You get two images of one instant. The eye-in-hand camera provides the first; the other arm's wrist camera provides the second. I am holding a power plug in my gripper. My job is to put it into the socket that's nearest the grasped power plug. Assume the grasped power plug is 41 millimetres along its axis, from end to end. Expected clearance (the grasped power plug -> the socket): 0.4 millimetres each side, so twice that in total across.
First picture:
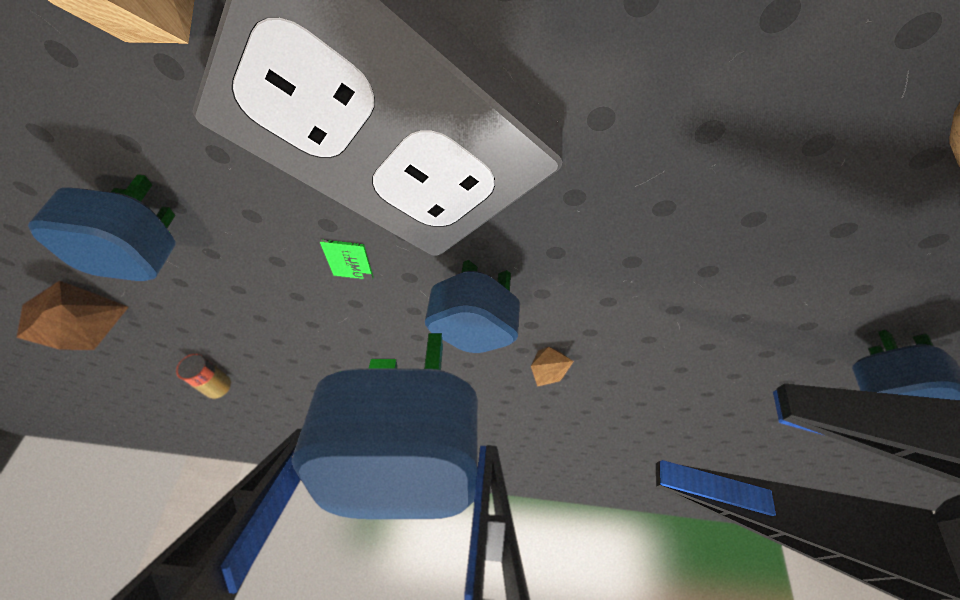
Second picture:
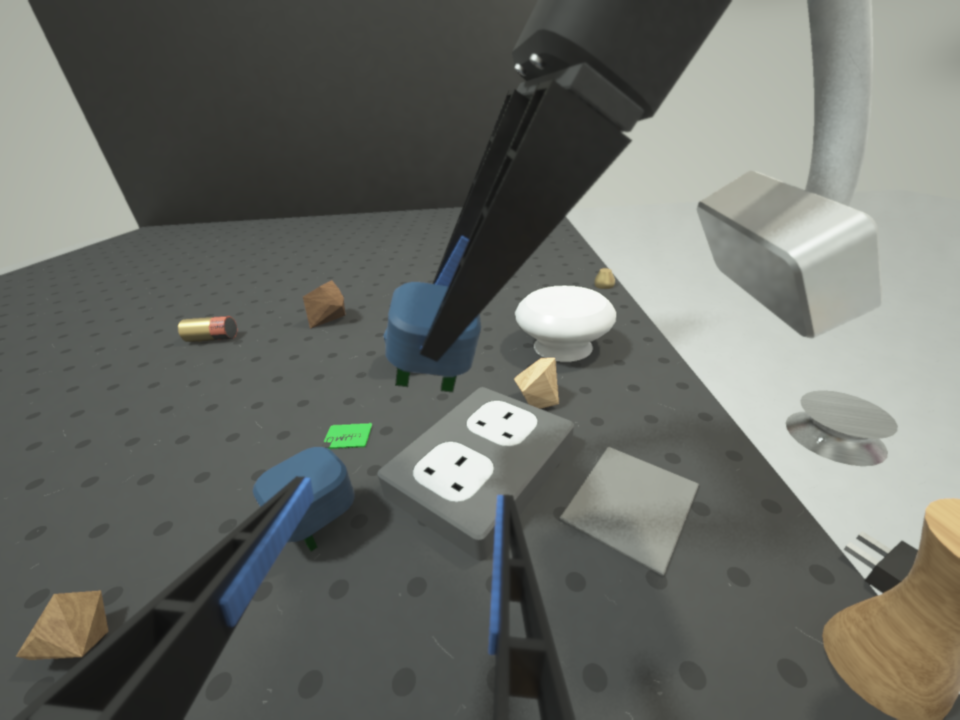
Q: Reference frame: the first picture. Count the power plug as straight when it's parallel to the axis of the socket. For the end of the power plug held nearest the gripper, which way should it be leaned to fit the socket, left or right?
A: left

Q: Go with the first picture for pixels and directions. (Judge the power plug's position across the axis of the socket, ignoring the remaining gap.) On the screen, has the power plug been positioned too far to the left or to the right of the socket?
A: It has been positioned too far to the right.

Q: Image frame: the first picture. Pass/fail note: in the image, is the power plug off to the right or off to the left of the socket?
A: Off to the right

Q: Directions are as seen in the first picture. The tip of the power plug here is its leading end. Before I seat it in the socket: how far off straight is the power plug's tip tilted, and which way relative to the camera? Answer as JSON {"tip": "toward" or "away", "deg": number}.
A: {"tip": "away", "deg": 16.0}

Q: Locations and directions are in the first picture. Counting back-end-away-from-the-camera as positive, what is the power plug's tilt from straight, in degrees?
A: -16.0 degrees

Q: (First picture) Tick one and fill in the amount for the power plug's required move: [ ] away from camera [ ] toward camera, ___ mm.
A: Toward camera, 6 mm

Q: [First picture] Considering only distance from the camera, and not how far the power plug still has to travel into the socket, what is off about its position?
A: It is too far from the camera

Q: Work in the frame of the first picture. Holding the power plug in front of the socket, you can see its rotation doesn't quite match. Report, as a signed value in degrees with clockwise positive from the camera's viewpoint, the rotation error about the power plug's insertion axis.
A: -40.8 degrees

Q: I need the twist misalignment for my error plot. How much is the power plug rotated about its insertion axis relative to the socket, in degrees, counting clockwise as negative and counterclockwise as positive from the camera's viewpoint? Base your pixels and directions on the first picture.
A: 40.8°

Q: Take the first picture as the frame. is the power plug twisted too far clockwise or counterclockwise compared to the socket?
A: counterclockwise
